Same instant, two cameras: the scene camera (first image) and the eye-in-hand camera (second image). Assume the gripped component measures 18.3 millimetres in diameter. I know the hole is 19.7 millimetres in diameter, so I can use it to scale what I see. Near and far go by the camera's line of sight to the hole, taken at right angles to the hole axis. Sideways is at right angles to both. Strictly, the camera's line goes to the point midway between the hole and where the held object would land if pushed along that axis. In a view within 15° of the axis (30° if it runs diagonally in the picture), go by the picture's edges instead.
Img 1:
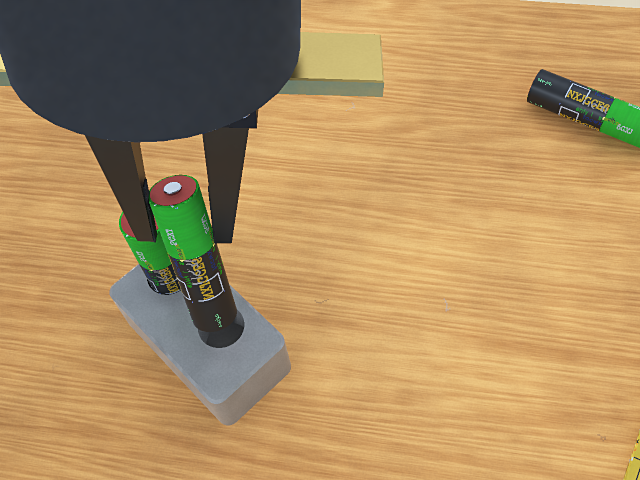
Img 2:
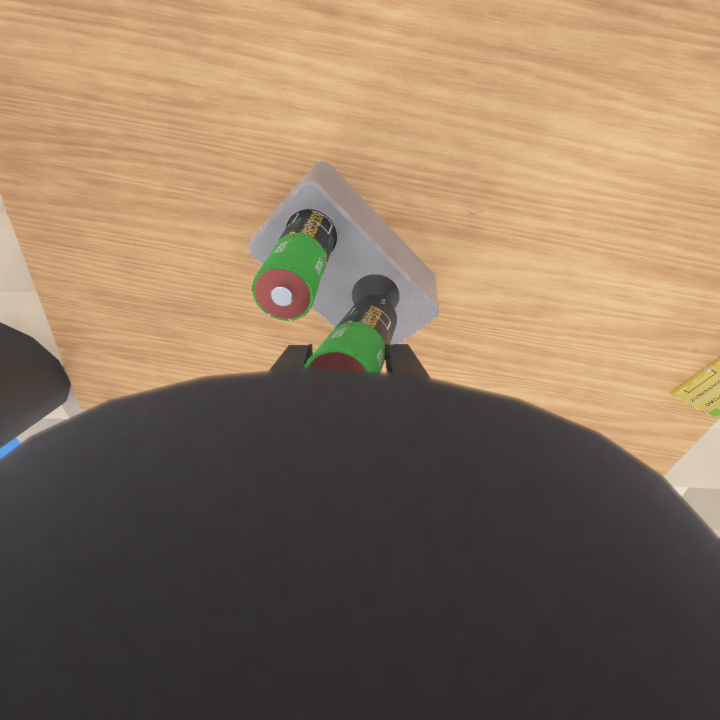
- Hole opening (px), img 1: (221, 326)
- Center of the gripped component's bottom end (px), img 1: (214, 315)
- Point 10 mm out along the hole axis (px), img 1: (216, 316)
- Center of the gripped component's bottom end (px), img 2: (373, 318)
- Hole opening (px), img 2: (375, 296)
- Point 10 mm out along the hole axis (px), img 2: (373, 308)
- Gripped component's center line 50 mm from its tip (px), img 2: (348, 363)
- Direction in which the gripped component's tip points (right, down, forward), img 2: [0.17, -0.33, 0.93]
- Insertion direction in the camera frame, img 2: [0.09, -0.61, 0.79]
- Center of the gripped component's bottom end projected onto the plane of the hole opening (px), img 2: (375, 300)
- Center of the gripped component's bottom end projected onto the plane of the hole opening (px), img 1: (221, 330)

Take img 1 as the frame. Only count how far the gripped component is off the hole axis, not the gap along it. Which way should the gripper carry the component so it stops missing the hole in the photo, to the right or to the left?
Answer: It should carry it to the right.

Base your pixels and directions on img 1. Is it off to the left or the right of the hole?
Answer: left

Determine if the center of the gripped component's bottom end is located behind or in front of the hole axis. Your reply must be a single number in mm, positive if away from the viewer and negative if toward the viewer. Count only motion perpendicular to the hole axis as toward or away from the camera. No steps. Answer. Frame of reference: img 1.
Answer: -1.6

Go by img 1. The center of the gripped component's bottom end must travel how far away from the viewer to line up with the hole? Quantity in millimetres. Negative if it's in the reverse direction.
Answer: +1.6

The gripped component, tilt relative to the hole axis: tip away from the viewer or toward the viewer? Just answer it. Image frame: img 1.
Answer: Toward

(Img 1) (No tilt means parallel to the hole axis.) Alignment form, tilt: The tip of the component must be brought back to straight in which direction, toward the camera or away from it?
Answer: The tip must be brought back 18° away from the camera.

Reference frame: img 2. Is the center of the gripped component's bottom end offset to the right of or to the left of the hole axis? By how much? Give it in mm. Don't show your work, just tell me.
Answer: Right, 0.3 mm
